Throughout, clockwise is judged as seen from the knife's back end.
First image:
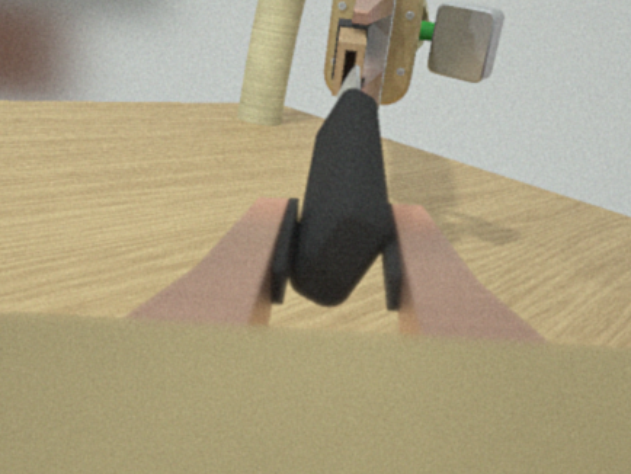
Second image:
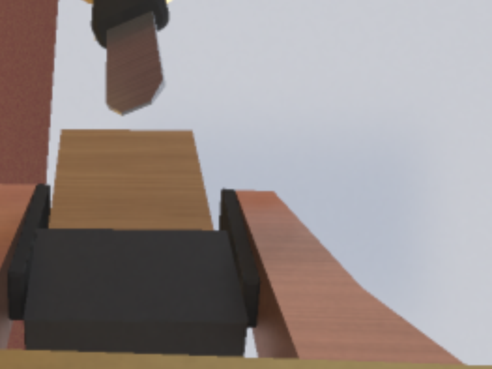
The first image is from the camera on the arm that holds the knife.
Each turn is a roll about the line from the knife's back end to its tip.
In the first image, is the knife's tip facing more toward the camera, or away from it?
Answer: Away
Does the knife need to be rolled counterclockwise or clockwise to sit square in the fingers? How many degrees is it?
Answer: Counterclockwise, 29°
